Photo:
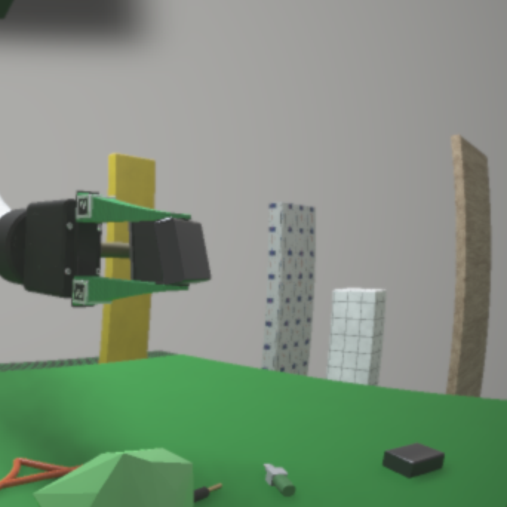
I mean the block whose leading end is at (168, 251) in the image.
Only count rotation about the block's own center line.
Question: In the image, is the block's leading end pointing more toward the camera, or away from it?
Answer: Toward

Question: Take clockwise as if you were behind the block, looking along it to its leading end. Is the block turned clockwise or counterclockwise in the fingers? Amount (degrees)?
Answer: Clockwise, 14.5°
